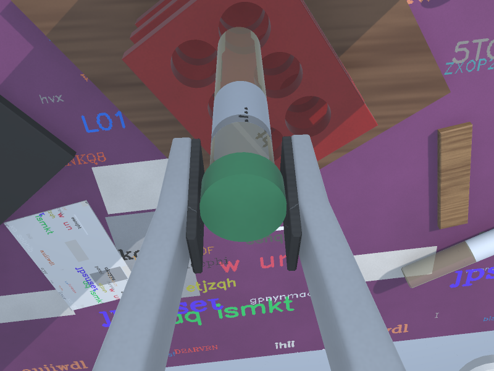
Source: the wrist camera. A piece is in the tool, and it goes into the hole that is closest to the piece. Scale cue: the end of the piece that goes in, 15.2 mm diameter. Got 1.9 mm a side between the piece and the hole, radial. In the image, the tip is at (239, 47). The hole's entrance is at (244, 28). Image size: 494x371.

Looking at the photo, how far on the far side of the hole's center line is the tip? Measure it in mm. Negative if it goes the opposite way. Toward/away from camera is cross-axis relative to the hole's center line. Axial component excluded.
+3.9
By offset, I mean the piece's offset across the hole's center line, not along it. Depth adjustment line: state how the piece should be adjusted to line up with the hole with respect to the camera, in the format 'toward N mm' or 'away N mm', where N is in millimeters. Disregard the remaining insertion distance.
toward 3.9 mm
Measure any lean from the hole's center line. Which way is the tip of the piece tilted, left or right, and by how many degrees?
Right, 2 degrees
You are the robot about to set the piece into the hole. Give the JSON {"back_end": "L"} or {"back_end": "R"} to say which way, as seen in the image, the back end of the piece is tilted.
{"back_end": "L"}
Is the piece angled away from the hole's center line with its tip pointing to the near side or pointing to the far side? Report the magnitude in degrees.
0°
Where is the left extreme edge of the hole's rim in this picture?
(218, 33)
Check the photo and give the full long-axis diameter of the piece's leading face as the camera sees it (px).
38 px
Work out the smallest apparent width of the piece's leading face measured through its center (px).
37 px
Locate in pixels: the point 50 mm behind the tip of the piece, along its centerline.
(240, 114)
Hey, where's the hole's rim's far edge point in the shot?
(248, 54)
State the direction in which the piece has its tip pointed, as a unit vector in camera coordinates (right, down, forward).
[-0.02, -0.61, 0.79]
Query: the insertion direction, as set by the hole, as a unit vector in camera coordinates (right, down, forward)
[-0.06, -0.60, 0.80]
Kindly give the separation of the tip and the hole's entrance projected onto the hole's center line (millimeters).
6.5 mm
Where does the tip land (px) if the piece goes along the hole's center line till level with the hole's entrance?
(238, 40)
